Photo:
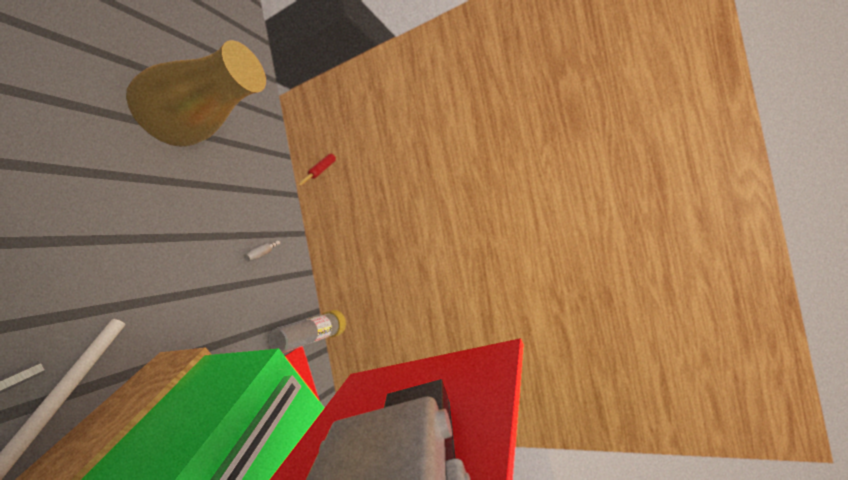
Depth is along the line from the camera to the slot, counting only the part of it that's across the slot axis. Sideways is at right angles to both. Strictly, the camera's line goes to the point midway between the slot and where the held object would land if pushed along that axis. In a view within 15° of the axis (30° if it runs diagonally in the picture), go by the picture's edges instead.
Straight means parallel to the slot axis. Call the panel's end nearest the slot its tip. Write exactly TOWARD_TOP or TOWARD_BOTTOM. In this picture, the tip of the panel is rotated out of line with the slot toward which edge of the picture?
TOWARD_BOTTOM
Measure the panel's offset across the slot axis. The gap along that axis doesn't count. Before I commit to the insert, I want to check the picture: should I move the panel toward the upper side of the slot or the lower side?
Move it toward the lower side in the picture.
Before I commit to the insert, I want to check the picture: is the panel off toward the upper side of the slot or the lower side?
It's off toward the upper side in the picture.
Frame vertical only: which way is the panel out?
Toward the top
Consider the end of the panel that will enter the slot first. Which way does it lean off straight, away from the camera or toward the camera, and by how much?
Away from the camera, 4°
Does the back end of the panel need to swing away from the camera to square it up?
Yes
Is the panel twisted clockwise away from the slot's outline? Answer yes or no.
Yes
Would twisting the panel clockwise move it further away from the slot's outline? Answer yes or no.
Yes
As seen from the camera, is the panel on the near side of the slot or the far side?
near
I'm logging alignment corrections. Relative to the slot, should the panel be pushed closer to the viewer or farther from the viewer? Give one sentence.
It should be pushed farther from the viewer.
